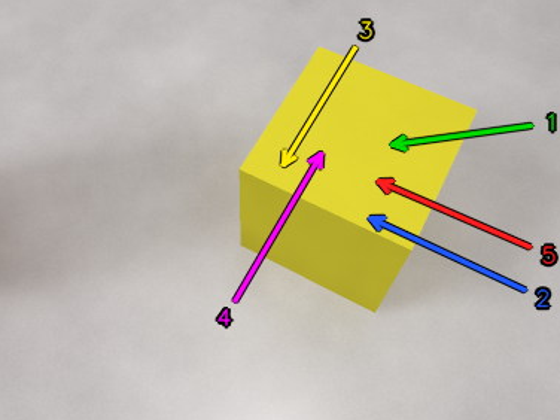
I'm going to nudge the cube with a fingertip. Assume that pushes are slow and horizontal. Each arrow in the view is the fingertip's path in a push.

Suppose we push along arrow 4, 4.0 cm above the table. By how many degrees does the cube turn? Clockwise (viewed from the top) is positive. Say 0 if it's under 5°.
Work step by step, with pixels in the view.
The push goes from (235, 300) to (321, 154).
In the view, it goes mostly up.
The center of mass is at (347, 184). Projected to the push's height, it's at (354, 163).
The push's line passes left of the center of mass.
Pushing up, left of the center of mass, turns it clockwise.
Answer: 28
